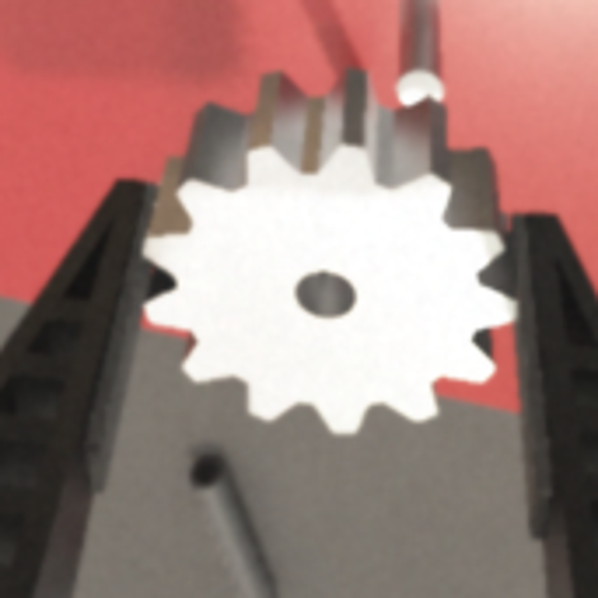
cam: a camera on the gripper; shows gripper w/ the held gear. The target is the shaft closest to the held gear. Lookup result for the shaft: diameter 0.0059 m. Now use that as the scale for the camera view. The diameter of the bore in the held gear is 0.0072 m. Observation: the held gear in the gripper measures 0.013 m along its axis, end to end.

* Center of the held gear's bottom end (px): [332, 208]
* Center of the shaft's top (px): [419, 89]
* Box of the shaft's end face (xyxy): [397, 72, 442, 107]
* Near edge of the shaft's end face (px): [420, 72]
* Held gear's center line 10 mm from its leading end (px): [327, 275]
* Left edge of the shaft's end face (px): [397, 88]
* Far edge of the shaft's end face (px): [418, 107]
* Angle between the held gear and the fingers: 4.3°
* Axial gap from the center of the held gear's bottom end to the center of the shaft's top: 20.4 mm
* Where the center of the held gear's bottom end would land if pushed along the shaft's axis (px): [341, 91]
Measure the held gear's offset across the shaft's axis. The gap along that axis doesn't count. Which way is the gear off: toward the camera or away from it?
Away from the camera, 1.2 mm.
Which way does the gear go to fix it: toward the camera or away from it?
Toward the camera, 1.2 mm.
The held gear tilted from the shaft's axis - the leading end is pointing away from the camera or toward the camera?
Away
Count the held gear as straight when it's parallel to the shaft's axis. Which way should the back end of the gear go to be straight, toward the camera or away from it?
Away from the camera, by 2.3°.
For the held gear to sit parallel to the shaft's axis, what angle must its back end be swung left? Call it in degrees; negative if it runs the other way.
0.4
